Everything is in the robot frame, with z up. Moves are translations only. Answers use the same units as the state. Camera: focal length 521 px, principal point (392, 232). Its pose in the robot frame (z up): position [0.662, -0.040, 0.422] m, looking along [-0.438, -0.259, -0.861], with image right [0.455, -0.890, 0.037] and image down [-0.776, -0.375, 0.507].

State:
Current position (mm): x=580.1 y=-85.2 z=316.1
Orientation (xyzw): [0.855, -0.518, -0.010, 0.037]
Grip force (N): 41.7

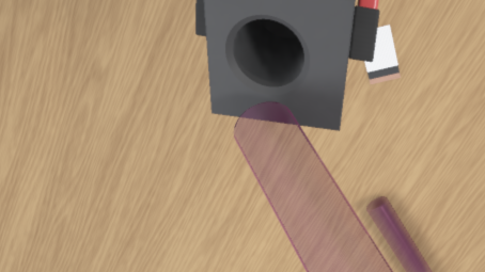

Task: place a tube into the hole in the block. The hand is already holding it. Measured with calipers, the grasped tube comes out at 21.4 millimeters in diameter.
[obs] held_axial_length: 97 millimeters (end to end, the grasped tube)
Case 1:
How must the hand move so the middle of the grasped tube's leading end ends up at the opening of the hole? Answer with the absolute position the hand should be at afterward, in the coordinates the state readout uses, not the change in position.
x=602.1 y=-78.7 z=314.7
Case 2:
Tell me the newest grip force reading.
41.7 N
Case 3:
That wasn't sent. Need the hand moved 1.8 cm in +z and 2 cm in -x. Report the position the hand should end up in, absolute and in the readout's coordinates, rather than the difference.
x=560.1 y=-85.2 z=334.1
